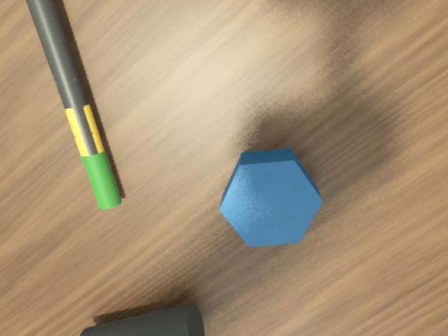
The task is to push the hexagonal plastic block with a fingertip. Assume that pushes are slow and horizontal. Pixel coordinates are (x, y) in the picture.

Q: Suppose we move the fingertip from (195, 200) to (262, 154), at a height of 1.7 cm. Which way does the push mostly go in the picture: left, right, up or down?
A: right

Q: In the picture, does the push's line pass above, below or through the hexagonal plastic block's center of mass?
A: Above it

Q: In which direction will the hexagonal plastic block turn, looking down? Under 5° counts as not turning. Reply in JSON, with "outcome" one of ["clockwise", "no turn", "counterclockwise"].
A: {"outcome": "clockwise"}
